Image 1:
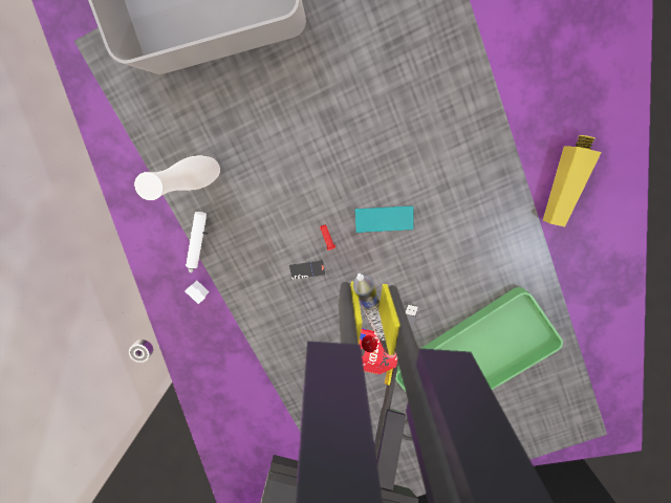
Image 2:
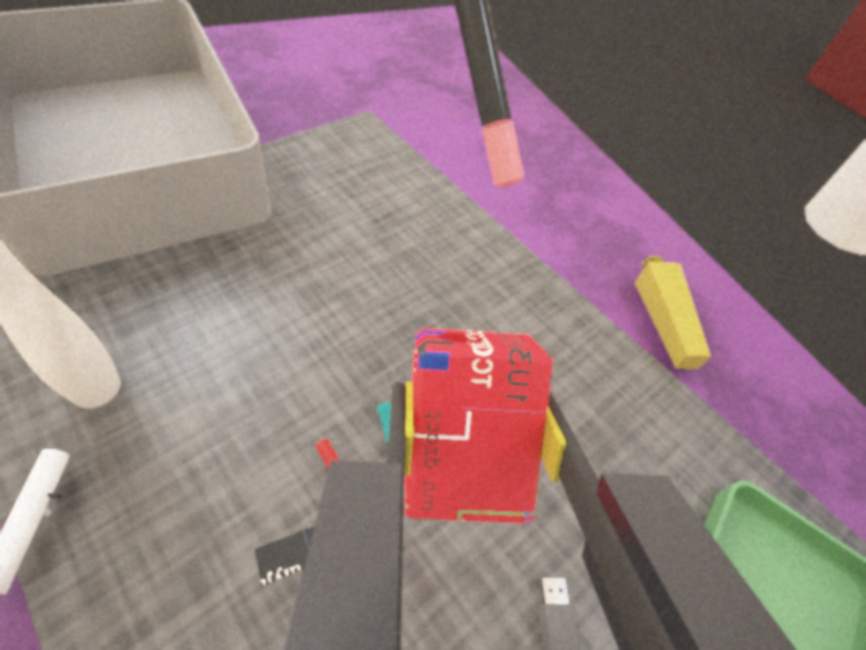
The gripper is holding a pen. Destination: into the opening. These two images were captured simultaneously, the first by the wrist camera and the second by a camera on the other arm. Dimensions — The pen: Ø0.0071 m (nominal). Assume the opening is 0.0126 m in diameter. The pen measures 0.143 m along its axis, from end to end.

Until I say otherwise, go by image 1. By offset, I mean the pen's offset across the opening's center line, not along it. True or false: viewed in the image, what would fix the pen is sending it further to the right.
False
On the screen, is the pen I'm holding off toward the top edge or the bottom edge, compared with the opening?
bottom
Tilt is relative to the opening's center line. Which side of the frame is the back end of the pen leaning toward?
Left
